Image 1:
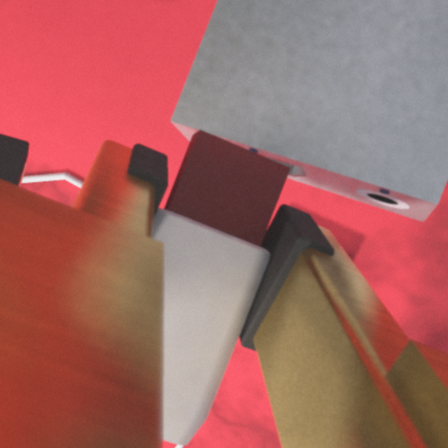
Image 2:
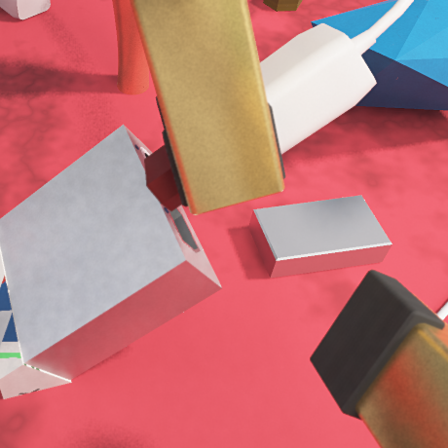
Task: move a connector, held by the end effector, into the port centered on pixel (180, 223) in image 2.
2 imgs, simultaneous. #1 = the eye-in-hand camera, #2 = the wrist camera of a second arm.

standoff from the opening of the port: 4 mm
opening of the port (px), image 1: (259, 159)
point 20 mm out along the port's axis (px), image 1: (228, 240)
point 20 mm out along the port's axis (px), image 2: (237, 185)
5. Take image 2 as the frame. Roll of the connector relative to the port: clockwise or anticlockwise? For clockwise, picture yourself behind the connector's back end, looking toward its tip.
clockwise
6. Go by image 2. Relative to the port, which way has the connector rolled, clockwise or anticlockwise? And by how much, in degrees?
clockwise, 28 degrees
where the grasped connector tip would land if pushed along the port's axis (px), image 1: (244, 135)
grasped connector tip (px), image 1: (238, 151)
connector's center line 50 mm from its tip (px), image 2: (322, 70)
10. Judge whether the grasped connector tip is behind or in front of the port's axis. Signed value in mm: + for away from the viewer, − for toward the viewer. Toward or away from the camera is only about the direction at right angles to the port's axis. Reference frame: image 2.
-15
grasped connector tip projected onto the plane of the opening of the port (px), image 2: (146, 194)
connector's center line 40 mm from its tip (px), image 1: (164, 338)
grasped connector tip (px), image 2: (156, 187)
